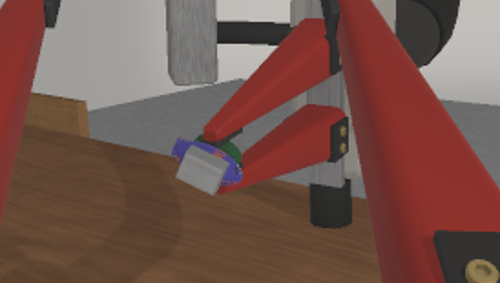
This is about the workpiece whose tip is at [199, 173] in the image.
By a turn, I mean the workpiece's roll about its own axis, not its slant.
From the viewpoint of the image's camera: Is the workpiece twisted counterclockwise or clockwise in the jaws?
clockwise

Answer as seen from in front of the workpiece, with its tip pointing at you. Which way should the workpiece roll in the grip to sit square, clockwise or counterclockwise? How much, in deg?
24.6 degrees counterclockwise

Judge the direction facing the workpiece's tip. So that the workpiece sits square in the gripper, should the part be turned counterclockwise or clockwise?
counterclockwise

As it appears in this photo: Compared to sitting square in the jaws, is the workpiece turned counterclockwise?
no
